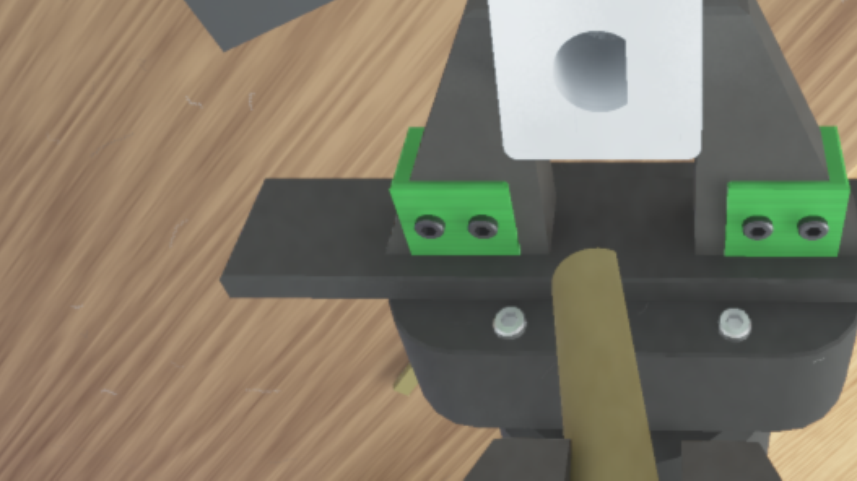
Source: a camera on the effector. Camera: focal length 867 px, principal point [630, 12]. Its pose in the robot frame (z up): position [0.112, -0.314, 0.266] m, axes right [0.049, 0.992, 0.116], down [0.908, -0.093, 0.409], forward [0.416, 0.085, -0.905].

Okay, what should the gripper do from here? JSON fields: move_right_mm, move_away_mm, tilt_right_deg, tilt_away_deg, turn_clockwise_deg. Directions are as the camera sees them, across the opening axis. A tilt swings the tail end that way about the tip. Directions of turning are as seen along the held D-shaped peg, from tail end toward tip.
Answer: {"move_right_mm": -2.5, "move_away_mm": -19.4, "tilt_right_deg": -10, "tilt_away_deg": 2, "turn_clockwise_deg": 0}
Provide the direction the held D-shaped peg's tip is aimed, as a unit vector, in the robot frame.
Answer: [0.01, -0.02, -1.00]
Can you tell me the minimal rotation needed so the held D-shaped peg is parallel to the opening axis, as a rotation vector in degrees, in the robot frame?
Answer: [10, 0, 0]
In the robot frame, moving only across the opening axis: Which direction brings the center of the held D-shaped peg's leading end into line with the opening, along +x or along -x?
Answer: -x
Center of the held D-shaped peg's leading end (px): [592, 279]
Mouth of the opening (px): [598, 72]
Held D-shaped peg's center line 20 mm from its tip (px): [615, 436]
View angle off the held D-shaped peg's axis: 41°
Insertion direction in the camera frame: [0.04, -0.41, 0.91]
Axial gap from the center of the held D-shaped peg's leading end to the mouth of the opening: 11 mm
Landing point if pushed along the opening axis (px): [600, 217]
